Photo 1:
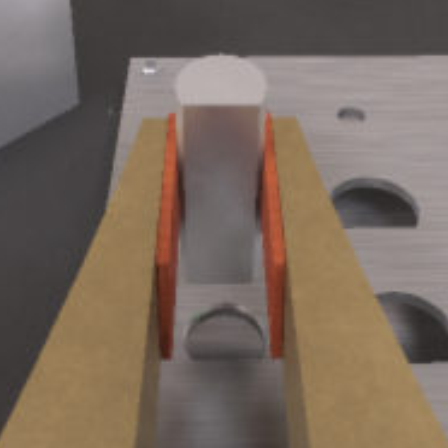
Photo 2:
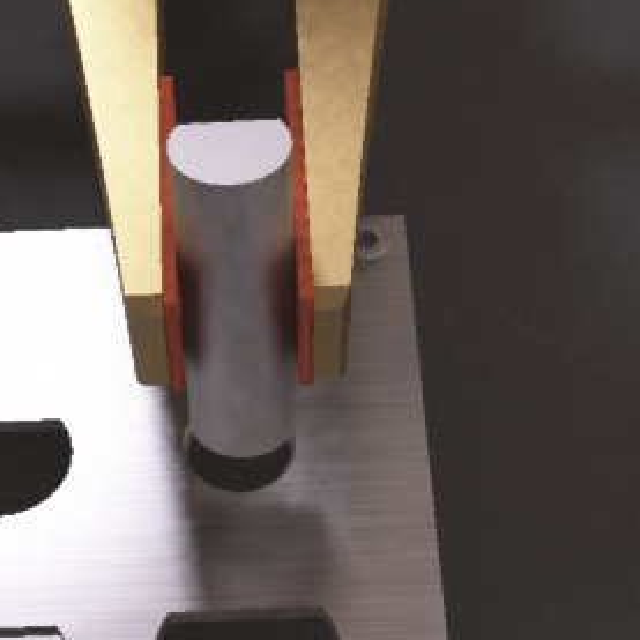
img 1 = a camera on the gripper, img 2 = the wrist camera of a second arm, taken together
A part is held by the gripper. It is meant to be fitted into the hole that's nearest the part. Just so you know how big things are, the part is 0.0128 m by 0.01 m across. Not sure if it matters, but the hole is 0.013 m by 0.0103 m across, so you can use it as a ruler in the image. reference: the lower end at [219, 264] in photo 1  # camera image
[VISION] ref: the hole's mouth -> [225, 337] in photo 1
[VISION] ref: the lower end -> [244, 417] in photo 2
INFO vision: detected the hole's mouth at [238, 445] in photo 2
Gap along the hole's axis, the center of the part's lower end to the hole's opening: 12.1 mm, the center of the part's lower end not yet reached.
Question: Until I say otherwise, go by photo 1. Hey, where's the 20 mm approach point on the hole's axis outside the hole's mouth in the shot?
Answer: [225, 247]

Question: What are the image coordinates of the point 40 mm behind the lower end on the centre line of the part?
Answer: [221, 88]

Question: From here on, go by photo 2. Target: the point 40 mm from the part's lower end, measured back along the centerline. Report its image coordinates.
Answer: [229, 147]

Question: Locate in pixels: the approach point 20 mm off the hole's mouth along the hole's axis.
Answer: [234, 348]

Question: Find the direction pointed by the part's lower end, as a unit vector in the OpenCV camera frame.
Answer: [0.05, 0.66, 0.75]

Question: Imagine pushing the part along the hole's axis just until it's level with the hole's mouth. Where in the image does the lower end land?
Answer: [246, 473]

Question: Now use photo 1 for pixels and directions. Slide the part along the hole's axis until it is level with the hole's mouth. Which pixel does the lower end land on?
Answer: [220, 316]

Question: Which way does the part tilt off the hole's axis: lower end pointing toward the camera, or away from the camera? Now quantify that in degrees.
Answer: Away, 9°

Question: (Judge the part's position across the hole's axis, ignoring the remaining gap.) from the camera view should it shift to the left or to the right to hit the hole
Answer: to the right

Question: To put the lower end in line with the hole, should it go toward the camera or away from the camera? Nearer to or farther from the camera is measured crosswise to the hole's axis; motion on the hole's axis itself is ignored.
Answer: Toward

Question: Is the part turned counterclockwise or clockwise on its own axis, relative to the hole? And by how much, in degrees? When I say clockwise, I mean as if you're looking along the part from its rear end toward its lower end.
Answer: 0°
